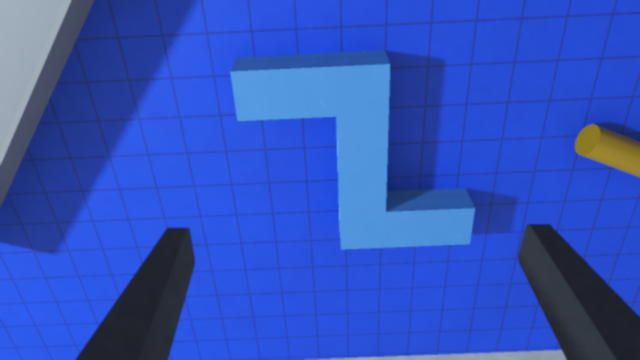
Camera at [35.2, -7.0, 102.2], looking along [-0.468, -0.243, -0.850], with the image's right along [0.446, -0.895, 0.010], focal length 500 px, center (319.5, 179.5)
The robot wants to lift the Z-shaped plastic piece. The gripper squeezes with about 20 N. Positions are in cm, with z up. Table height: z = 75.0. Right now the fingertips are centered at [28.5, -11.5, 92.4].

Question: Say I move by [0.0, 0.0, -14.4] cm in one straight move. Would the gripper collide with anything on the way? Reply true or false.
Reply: false

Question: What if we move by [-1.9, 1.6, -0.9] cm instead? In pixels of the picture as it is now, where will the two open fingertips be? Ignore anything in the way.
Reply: [121, 251] and [421, 248]
